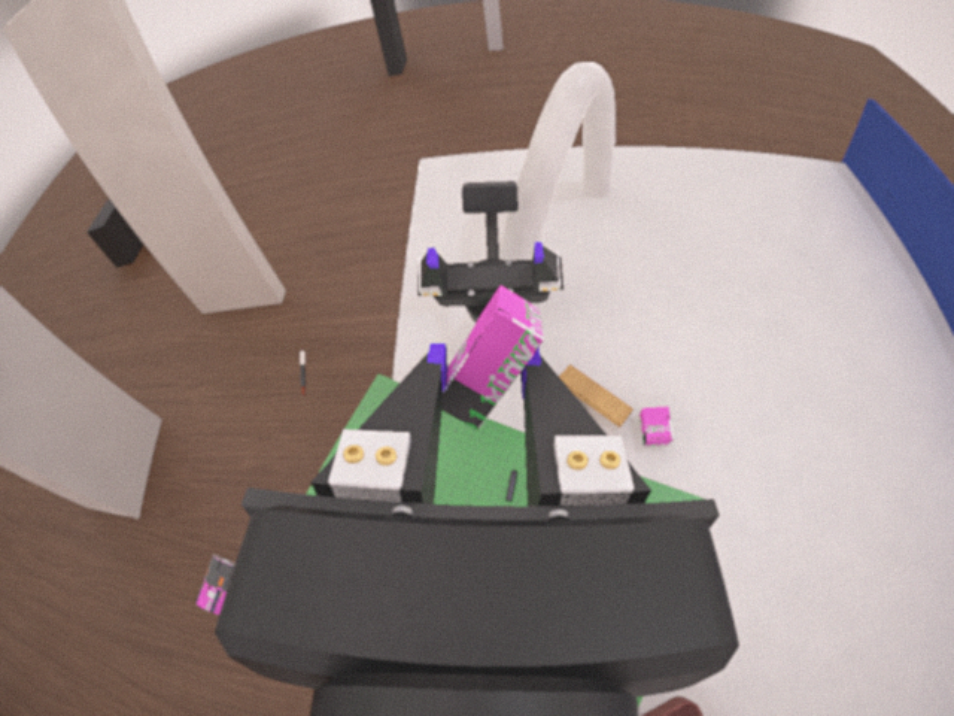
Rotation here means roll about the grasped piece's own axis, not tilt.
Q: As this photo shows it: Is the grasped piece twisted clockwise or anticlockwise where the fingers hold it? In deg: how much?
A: Clockwise, 30°
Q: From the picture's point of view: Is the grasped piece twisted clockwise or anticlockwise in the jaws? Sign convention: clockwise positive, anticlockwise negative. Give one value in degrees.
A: +30
